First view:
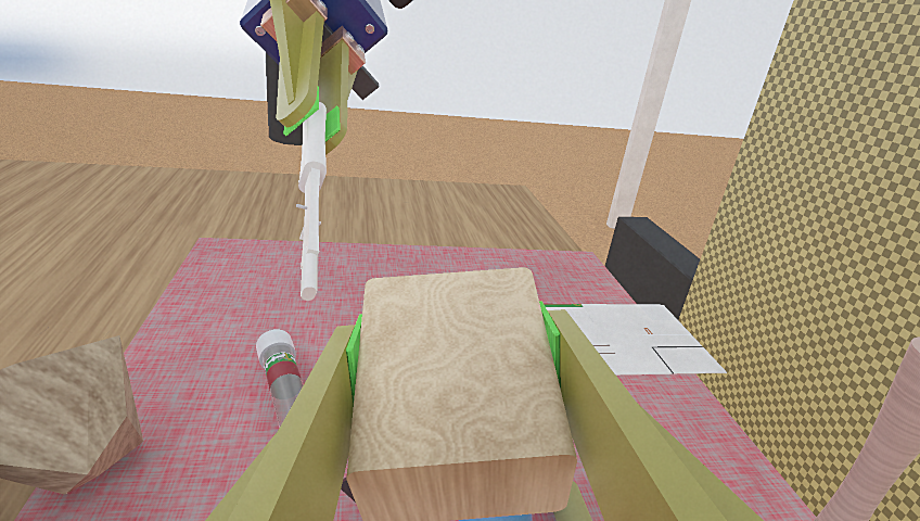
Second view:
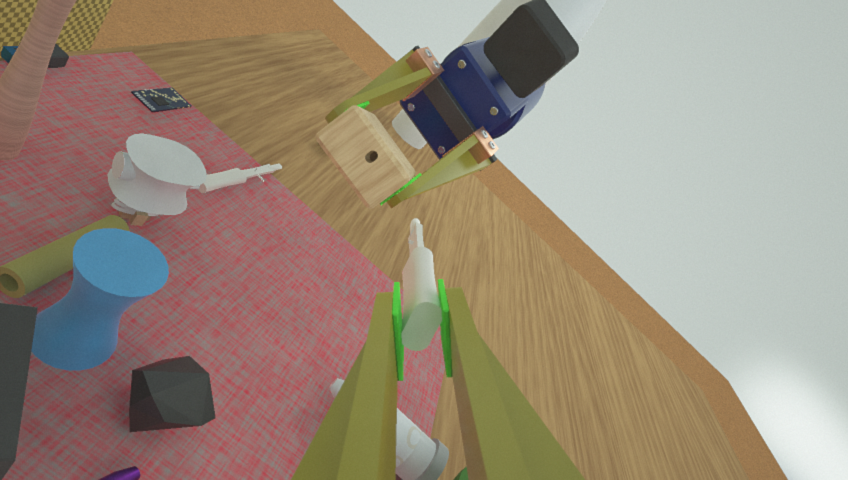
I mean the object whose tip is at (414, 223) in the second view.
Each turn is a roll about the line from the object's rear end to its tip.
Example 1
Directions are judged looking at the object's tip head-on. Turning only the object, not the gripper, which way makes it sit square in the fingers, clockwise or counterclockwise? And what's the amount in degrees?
29° clockwise
